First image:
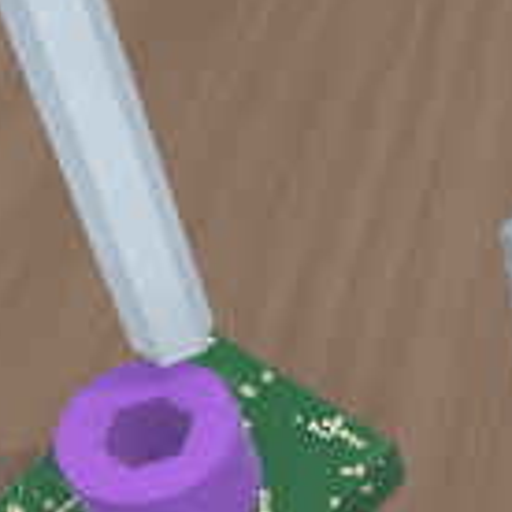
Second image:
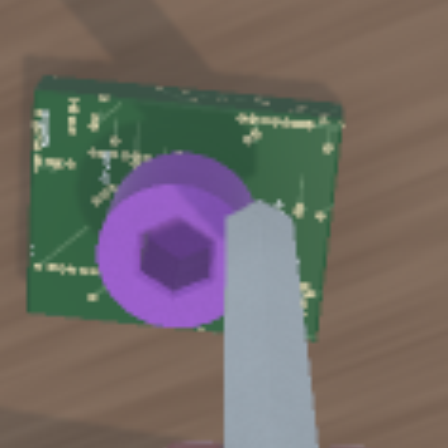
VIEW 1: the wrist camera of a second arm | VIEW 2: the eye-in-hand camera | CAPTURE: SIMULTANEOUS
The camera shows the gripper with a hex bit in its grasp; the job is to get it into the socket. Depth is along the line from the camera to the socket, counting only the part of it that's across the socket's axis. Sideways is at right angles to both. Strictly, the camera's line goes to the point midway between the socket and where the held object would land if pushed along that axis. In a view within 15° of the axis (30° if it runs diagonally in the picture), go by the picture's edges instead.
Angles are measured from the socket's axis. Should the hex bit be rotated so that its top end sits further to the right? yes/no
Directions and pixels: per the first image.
no
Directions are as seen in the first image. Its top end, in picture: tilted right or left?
right
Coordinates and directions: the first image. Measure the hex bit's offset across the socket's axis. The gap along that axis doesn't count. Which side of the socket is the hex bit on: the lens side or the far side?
the far side
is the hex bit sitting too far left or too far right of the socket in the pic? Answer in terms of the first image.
too far right
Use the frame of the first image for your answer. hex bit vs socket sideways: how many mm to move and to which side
7.0 mm, left
